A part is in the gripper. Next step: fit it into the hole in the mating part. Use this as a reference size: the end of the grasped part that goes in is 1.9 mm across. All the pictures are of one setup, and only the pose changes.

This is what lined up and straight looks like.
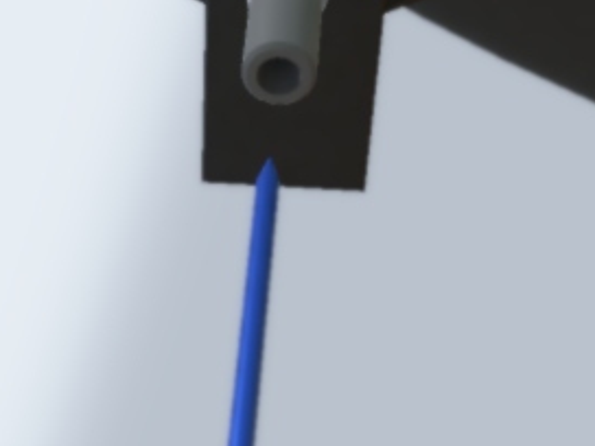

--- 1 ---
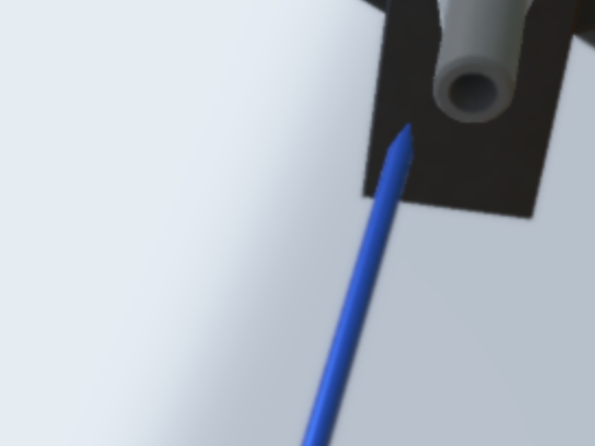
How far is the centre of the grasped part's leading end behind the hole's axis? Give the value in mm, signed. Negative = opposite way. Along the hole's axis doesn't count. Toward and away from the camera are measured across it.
-1.0
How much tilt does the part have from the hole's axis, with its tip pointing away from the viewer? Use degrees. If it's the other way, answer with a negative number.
-6
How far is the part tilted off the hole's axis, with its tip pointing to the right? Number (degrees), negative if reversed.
4
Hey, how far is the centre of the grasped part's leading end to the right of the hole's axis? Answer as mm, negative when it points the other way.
-4.3

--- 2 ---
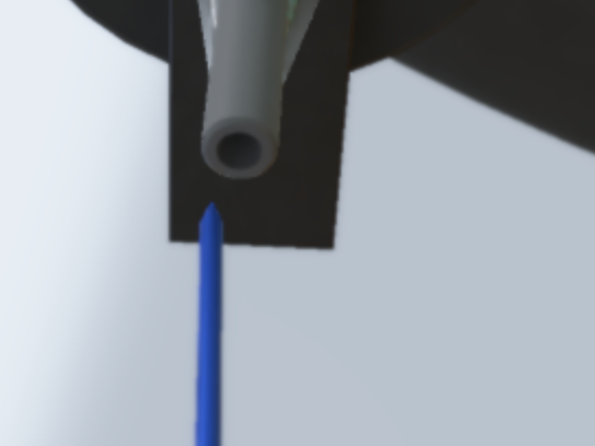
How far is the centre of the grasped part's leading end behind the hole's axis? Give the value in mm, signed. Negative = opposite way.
3.2
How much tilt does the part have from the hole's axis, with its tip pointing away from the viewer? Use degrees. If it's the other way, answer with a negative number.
4
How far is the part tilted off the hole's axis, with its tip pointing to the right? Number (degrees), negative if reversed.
-3
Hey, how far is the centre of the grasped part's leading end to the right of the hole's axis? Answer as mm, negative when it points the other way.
-1.8

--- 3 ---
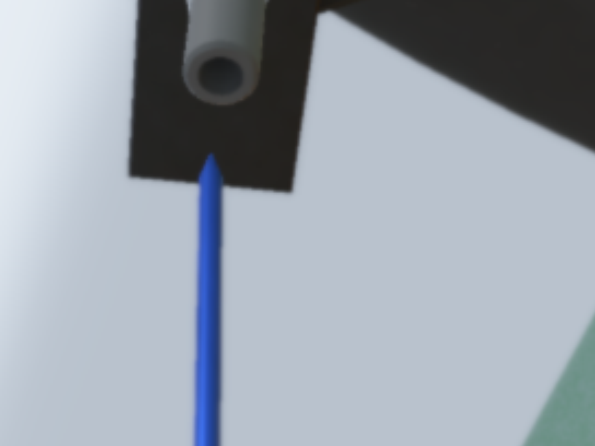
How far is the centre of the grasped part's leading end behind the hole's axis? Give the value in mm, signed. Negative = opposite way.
1.5
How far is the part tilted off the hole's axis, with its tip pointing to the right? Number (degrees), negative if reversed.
-4
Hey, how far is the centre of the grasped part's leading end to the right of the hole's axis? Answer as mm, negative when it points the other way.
-0.1

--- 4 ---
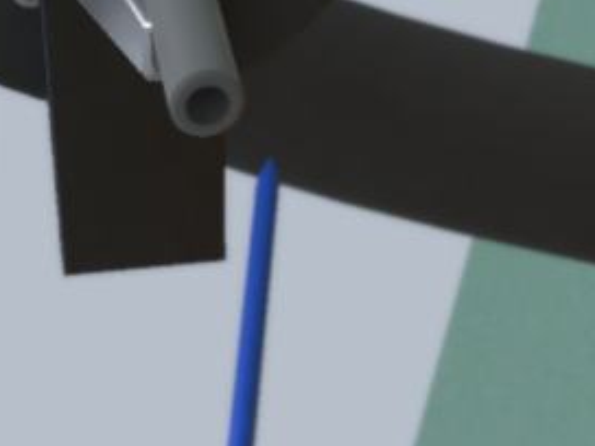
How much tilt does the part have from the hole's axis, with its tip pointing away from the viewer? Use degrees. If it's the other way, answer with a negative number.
-2
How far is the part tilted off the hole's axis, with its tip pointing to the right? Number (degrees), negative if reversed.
14
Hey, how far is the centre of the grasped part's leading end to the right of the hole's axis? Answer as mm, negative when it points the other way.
3.8

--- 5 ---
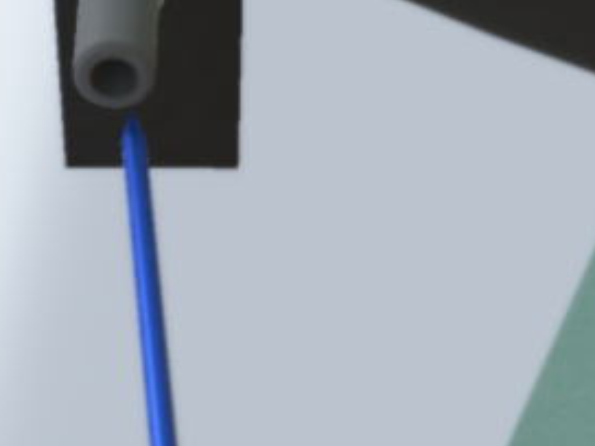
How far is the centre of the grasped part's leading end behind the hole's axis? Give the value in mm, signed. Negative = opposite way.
3.1
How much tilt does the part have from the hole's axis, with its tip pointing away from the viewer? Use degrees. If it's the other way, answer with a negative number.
-2
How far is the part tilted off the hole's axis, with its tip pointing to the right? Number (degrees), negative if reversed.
-6
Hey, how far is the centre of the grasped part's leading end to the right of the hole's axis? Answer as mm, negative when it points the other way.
1.5

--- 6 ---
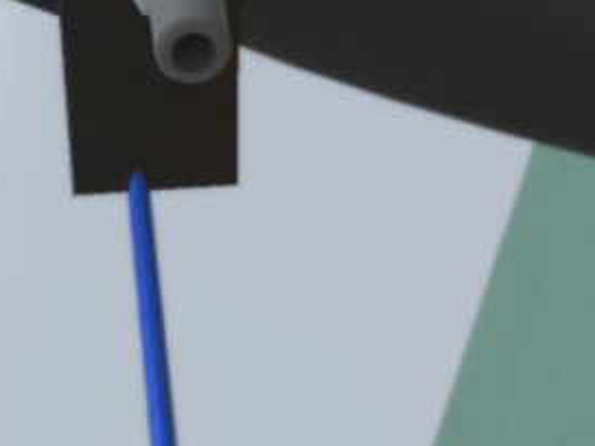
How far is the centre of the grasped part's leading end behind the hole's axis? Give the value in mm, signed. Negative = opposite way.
4.3
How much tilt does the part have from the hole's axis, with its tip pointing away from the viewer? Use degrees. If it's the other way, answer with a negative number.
0
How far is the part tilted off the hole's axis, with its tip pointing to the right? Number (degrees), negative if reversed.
0
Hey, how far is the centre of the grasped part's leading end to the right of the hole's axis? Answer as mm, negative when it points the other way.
-5.7

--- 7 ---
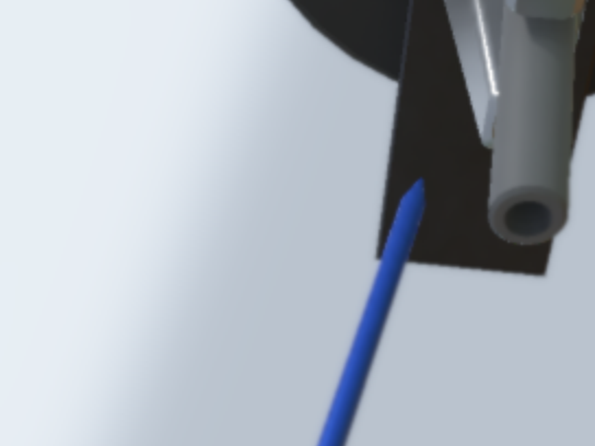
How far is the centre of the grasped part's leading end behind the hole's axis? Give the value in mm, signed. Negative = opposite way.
-3.9
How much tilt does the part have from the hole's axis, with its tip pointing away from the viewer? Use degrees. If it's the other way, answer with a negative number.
2
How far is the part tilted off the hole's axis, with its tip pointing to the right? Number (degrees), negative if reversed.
8
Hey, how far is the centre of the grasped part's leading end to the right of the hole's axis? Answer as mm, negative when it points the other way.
-8.5
